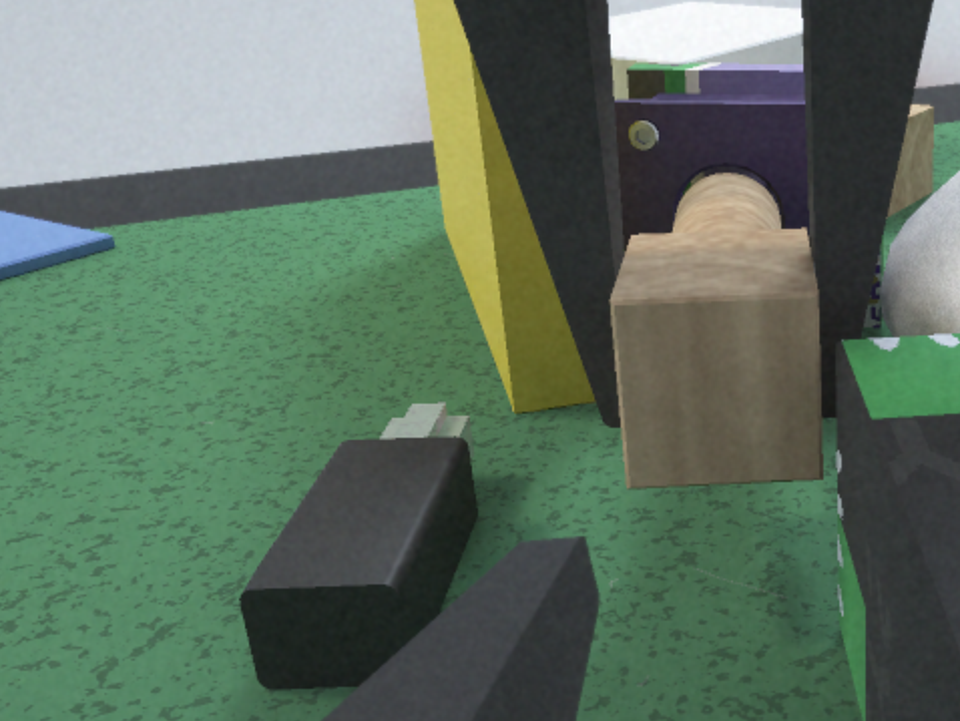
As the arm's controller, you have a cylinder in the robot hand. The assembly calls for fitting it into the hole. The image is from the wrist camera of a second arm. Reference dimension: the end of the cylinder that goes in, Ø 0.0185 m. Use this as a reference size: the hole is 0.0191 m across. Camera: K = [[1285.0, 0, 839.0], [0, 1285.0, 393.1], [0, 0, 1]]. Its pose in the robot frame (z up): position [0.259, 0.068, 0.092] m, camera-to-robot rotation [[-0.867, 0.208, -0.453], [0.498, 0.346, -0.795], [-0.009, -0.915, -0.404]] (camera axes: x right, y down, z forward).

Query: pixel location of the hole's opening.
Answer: (728, 219)
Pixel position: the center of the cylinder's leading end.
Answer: (728, 222)
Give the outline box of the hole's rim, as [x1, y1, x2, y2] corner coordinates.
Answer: [676, 167, 780, 269]
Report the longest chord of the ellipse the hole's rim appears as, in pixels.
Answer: 107 px
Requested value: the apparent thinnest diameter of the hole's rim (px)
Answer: 99 px
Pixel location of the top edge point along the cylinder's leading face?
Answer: (726, 182)
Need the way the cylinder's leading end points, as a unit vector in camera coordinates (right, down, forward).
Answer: [-0.07, -0.36, 0.93]
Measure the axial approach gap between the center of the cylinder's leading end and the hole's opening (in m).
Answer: 0.0047 m
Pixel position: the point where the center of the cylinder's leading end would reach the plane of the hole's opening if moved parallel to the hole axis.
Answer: (733, 215)
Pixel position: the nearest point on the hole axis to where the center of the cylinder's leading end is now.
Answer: (723, 226)
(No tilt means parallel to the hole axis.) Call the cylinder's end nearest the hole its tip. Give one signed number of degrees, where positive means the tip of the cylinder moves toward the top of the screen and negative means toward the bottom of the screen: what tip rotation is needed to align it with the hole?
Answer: 3
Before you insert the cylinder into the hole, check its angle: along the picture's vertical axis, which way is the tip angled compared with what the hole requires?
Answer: Down
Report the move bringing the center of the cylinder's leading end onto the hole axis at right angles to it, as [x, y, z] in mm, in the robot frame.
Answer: [0.7, -0.5, -0.8]
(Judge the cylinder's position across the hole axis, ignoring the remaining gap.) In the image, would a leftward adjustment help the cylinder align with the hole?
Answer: Yes
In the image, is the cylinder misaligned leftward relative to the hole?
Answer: No
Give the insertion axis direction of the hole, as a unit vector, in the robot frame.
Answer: [-0.59, -0.81, 0.00]
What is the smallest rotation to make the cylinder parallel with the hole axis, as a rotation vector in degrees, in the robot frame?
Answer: [-2, 2, -10]
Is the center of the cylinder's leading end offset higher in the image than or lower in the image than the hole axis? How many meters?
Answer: Higher, 0.0008 m
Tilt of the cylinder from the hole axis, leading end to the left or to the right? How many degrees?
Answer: Left, 10 degrees
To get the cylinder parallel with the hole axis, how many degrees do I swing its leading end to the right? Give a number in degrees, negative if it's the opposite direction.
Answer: 10
